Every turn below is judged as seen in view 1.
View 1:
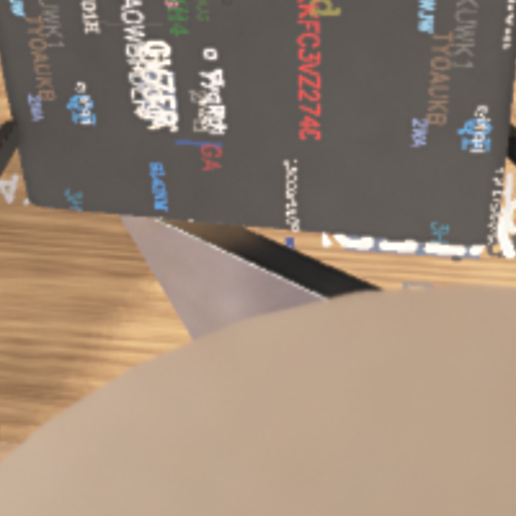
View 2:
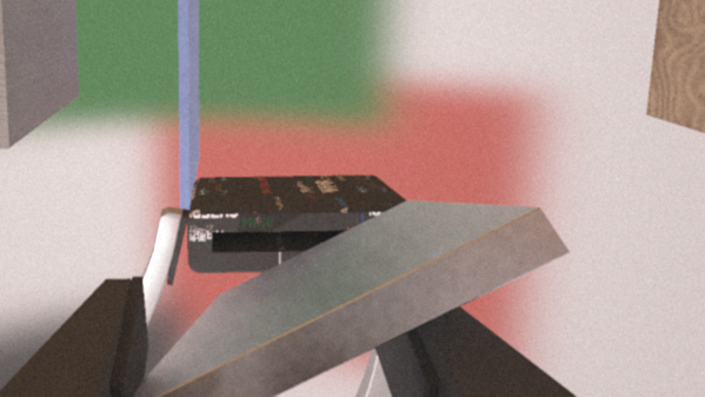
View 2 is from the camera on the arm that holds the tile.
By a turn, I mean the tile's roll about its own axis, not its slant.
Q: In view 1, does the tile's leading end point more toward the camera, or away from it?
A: Toward
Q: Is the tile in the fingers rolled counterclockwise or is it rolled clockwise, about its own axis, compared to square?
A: Clockwise
